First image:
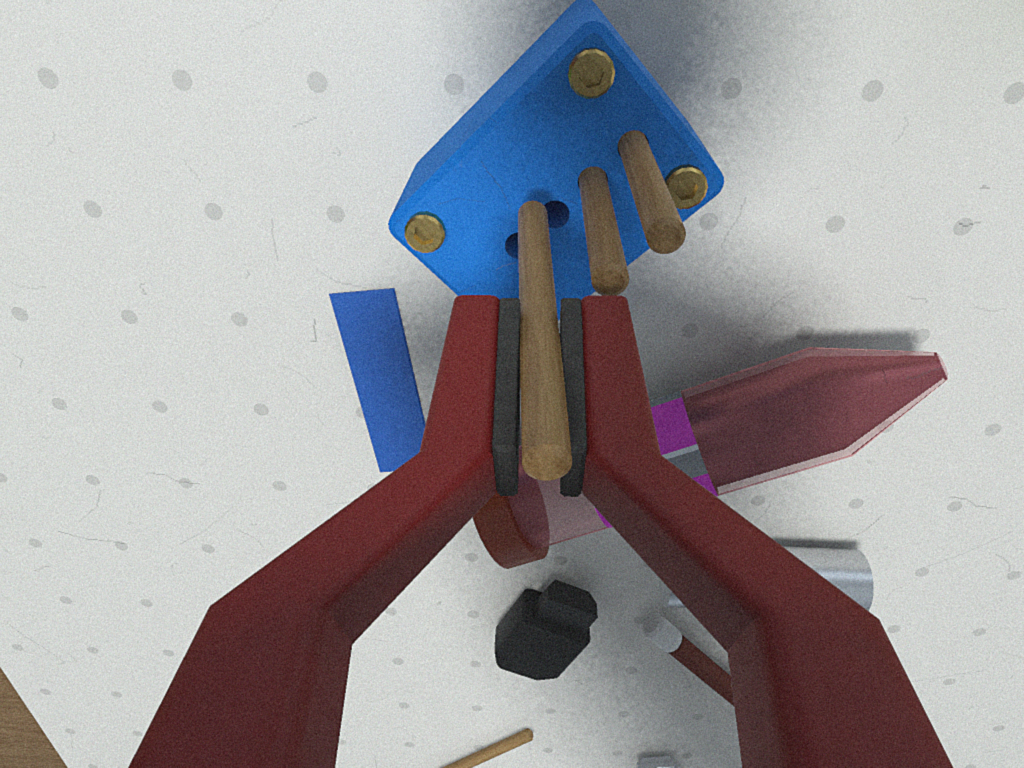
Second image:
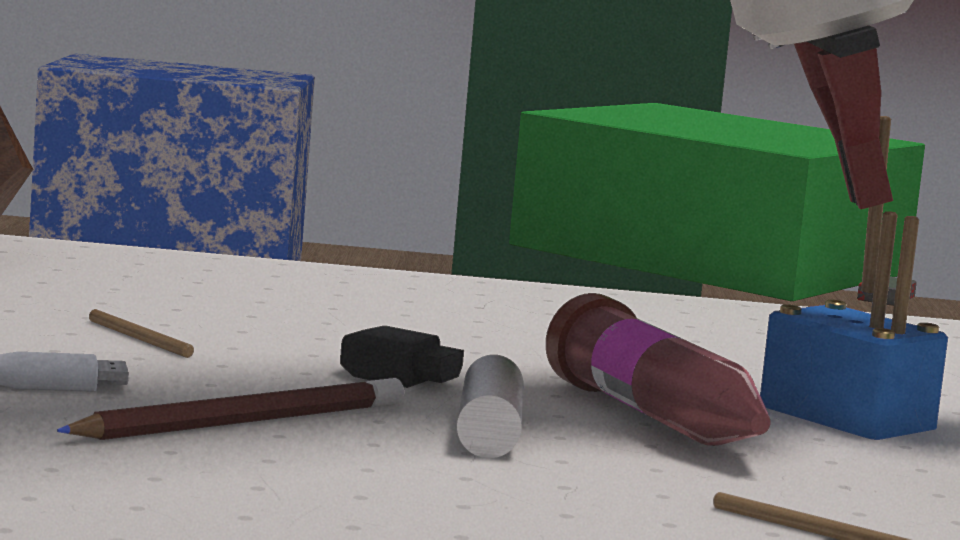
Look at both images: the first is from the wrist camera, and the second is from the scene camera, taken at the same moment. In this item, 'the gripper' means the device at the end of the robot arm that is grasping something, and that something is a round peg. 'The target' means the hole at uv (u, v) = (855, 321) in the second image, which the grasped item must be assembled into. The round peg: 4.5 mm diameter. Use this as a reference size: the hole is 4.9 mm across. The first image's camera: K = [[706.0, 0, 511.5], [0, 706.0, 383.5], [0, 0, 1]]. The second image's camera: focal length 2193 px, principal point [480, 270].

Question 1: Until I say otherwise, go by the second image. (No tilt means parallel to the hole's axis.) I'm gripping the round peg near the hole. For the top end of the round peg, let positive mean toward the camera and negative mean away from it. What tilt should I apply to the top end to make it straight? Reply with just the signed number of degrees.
-2.5

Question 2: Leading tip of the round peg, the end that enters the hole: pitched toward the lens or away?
Away

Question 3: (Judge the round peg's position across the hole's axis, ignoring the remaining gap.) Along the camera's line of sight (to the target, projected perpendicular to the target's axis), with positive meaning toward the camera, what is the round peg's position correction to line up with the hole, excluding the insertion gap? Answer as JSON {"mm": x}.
{"mm": 4.3}

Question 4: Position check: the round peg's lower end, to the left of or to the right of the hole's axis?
right

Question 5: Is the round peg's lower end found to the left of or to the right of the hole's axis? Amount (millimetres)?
2.8 mm right

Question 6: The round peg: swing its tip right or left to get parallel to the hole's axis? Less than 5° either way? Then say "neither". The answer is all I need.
neither
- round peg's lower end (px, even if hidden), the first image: [532, 213]
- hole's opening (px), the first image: [554, 214]
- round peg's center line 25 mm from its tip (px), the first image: [537, 293]
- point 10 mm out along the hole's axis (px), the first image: [555, 238]
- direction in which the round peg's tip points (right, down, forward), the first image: [0.00, -0.59, 0.80]
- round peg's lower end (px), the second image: [868, 293]
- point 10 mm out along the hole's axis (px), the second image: [859, 290]
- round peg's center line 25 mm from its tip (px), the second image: [875, 215]
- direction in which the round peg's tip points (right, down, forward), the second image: [-0.05, 0.98, 0.21]
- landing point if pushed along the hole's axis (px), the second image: [864, 320]
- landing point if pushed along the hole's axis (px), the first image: [533, 193]

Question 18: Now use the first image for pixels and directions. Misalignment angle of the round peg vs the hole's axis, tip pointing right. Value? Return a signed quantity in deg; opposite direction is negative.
-2.0
